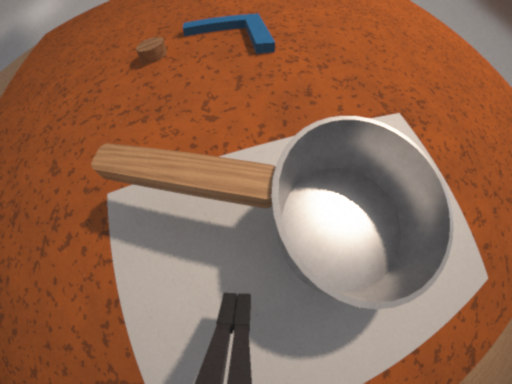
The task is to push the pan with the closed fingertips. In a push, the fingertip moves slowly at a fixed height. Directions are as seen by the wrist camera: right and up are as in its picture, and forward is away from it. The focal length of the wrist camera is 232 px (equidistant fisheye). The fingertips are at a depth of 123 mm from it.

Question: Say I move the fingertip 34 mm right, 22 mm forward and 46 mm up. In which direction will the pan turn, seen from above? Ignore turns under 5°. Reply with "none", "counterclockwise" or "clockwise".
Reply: clockwise
